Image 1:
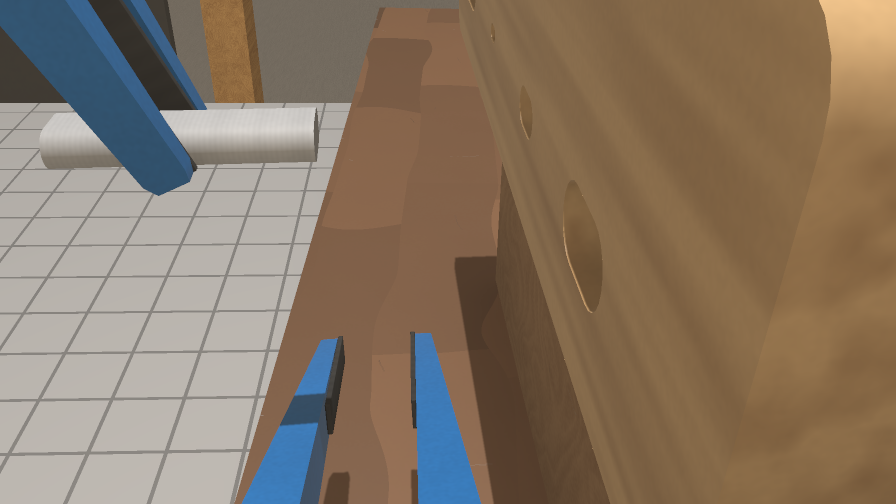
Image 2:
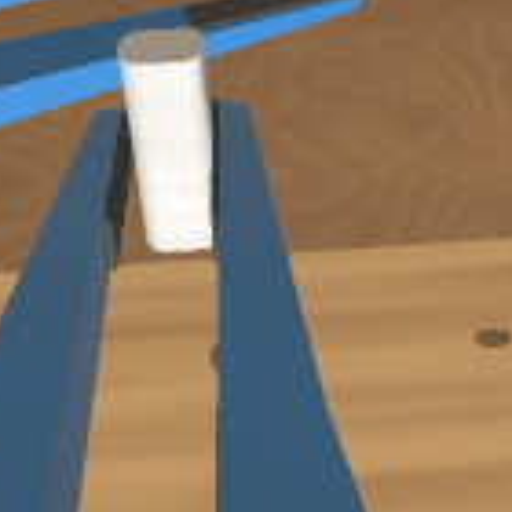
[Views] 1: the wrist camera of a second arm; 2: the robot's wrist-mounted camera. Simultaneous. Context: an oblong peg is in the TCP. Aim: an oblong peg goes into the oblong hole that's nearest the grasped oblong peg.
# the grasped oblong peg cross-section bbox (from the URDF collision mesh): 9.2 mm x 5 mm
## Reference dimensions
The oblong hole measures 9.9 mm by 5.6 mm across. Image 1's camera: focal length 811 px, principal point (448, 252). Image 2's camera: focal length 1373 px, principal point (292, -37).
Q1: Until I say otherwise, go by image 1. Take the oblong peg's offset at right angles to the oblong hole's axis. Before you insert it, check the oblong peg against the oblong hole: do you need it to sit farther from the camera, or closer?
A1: Farther
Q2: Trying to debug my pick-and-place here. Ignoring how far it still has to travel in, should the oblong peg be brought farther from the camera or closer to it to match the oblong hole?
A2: Farther
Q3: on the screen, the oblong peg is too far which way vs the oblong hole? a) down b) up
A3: a
